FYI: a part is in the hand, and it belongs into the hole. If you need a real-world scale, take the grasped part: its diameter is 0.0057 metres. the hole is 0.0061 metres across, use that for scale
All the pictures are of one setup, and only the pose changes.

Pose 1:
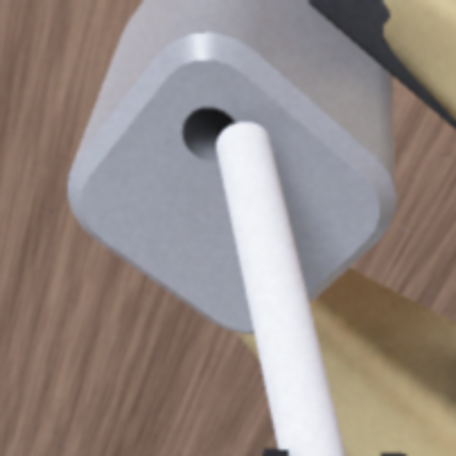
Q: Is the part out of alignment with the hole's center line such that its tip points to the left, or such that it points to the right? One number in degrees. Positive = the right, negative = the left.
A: -16.1

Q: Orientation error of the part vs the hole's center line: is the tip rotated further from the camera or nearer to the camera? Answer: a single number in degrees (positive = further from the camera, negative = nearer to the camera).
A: -10.7

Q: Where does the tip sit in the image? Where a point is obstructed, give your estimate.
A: (242, 139)

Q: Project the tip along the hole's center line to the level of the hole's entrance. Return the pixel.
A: (242, 135)

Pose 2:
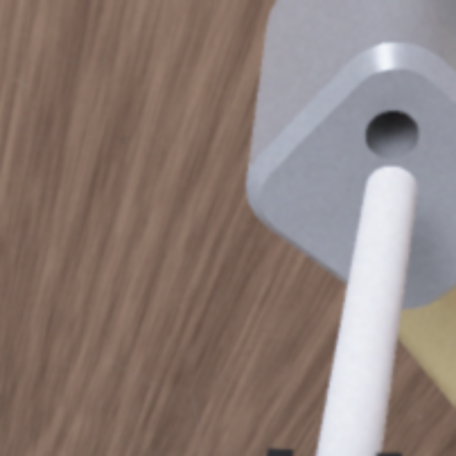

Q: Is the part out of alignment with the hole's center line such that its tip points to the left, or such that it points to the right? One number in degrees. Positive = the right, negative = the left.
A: 5.8

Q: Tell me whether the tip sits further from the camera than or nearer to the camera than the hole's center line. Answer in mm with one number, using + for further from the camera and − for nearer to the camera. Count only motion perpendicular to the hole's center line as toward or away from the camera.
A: 1.4

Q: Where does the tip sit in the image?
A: (392, 185)

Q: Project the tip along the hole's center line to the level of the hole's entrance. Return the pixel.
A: (392, 146)

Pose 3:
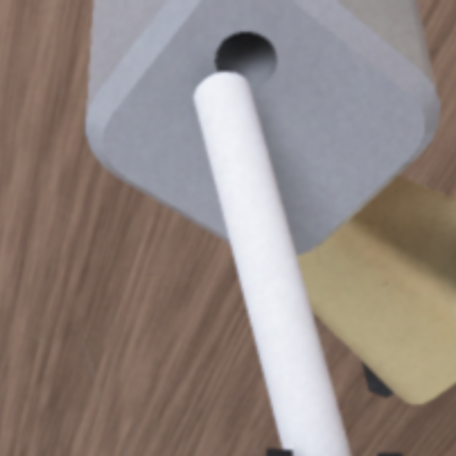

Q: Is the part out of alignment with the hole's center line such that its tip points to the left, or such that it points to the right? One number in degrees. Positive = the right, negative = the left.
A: -9.8

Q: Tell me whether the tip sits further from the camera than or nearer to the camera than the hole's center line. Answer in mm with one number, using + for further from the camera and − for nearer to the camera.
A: 2.3

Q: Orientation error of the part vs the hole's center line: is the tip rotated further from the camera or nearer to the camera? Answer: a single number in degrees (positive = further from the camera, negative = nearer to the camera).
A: -14.2

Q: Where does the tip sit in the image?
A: (220, 88)

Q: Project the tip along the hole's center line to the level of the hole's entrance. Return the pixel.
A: (220, 83)

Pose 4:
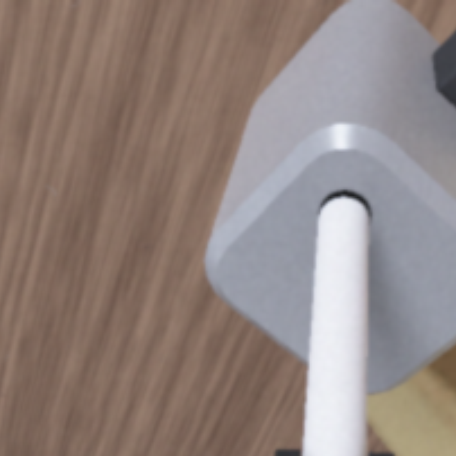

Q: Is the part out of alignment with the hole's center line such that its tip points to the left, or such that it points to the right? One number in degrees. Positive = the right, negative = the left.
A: -4.0

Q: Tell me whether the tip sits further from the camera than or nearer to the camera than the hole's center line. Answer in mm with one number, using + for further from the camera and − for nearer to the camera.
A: 0.1

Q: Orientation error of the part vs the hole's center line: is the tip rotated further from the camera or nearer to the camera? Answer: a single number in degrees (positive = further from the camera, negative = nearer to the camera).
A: -0.9

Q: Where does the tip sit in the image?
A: (343, 216)

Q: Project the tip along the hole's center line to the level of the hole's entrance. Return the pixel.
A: (344, 215)

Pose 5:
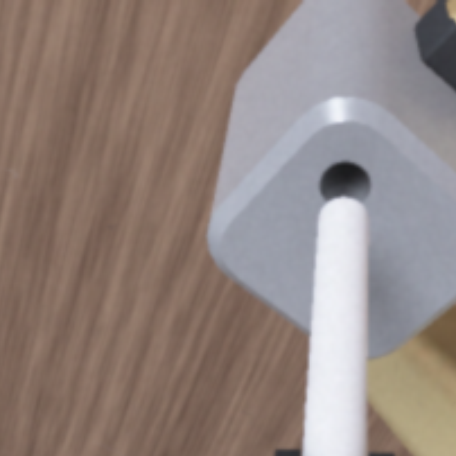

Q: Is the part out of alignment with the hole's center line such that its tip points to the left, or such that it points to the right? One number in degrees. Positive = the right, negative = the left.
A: 0.0

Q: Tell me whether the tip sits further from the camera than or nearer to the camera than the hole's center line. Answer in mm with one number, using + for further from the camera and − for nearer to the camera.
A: 0.0

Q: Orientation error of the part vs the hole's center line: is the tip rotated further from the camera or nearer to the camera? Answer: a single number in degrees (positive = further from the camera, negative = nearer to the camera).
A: 0.0

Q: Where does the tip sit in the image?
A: (343, 216)

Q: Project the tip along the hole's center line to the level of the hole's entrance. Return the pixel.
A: (345, 185)

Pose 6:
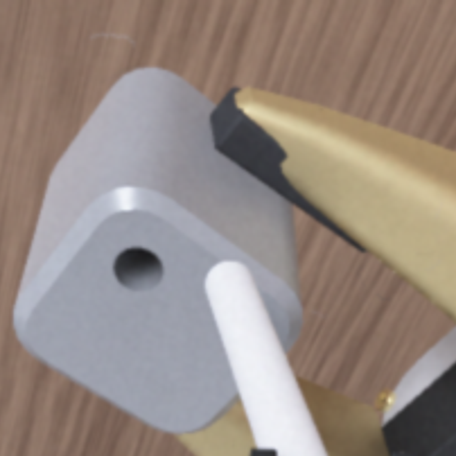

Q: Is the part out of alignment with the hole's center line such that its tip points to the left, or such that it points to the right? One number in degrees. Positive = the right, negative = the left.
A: -8.5

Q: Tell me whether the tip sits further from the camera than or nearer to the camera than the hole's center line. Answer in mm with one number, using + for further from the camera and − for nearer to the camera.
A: -2.8

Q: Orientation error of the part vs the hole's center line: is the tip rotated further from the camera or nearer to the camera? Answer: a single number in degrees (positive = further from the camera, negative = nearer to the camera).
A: 8.0

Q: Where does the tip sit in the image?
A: (228, 281)

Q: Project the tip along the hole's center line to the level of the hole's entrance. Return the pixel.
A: (228, 258)

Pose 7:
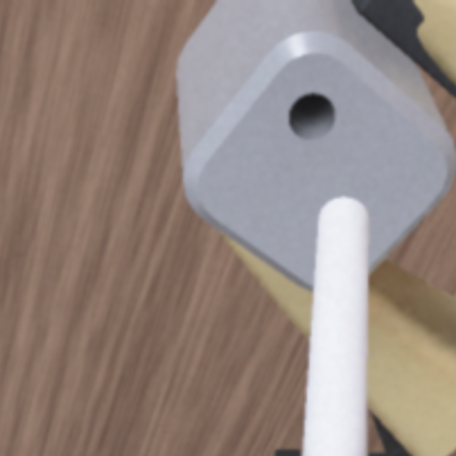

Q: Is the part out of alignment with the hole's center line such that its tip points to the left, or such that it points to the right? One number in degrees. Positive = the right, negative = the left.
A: 9.6

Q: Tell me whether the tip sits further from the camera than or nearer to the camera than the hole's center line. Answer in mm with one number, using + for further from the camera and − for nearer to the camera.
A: 1.7

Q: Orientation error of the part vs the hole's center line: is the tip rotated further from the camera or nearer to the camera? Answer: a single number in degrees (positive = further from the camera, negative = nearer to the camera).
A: -0.6

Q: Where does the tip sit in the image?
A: (343, 216)

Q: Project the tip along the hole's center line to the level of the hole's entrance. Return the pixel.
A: (319, 128)

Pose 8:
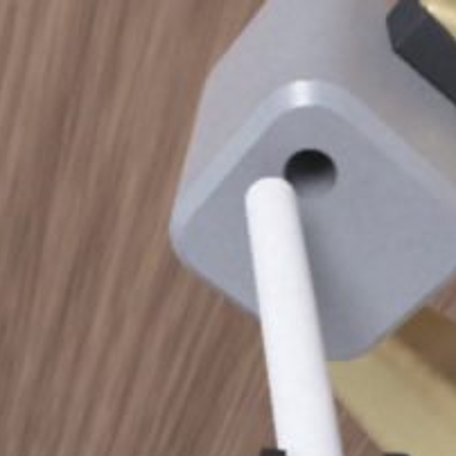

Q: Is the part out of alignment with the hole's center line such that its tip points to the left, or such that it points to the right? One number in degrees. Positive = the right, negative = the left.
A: -9.7

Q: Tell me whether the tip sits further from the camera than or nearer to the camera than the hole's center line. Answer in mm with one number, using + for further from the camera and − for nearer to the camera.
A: 1.6

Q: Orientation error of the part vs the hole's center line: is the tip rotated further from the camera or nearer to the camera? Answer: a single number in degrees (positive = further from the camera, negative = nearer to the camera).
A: -4.4

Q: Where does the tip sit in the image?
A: (270, 196)

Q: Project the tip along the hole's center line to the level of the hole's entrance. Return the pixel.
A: (272, 182)
